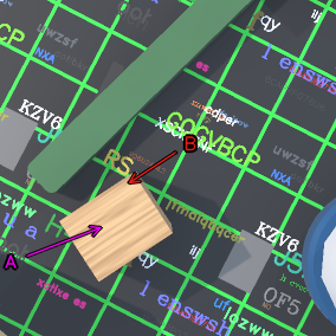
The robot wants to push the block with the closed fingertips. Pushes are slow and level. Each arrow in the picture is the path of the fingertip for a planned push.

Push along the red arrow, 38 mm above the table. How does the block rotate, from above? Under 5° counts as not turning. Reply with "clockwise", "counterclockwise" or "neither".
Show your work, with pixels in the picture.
The push goes from [175, 152] to [129, 182].
In the picture, it goes mostly left.
The center of mass is at [119, 222].
The push's line passes above the center of mass.
Pushing left, above the center of mass, turns it counterclockwise.
Answer: counterclockwise
